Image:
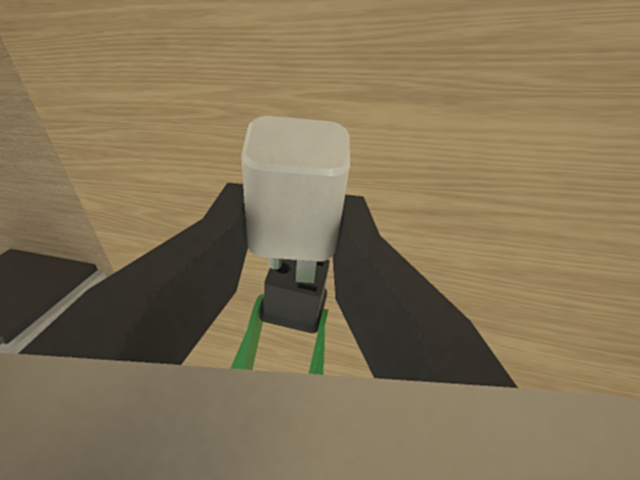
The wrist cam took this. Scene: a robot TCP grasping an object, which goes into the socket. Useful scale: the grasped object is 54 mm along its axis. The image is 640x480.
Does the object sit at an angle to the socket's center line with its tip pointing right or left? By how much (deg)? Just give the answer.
Right, 2°
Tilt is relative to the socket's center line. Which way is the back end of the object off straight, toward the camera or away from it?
Toward the camera, by 3°.
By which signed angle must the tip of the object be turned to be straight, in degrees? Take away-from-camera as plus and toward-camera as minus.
-3°
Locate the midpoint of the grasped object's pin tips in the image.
(291, 265)
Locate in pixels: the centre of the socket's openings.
(298, 271)
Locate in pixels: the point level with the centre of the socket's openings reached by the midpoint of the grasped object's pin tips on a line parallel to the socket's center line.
(289, 280)
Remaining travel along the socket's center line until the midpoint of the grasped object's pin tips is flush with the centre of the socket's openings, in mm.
8 mm
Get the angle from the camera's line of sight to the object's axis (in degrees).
38°
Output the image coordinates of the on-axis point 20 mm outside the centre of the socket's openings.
(302, 234)
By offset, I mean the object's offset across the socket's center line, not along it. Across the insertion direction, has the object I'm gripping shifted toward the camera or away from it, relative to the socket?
It has shifted toward the camera.
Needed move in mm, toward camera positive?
-5 mm
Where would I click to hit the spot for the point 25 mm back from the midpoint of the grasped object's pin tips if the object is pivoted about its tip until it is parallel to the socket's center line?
(296, 214)
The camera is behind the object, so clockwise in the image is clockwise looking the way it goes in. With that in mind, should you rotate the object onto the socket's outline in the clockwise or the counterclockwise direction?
Rotate it in the clockwise direction.
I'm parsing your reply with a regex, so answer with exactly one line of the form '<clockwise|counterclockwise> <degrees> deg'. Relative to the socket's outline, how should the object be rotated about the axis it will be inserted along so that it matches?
clockwise 11 deg
